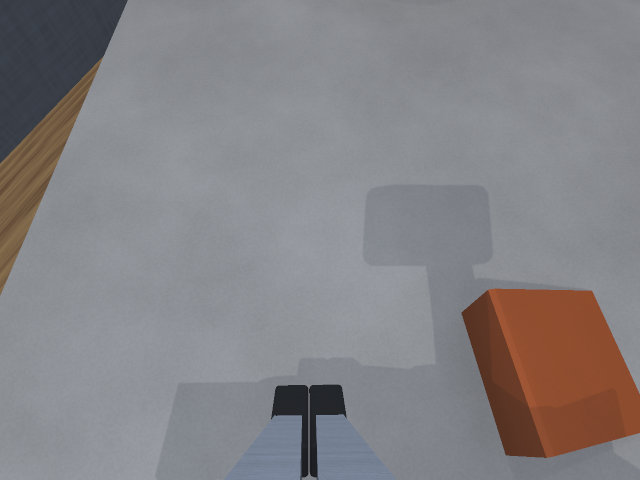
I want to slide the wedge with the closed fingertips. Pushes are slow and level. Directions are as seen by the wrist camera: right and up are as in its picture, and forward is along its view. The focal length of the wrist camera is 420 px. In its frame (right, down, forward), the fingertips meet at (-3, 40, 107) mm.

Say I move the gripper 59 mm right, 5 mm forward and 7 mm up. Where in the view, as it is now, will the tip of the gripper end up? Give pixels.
(530, 365)

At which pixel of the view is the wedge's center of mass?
(545, 366)

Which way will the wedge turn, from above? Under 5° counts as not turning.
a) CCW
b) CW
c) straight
c

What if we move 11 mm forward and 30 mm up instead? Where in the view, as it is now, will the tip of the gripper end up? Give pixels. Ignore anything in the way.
(309, 277)
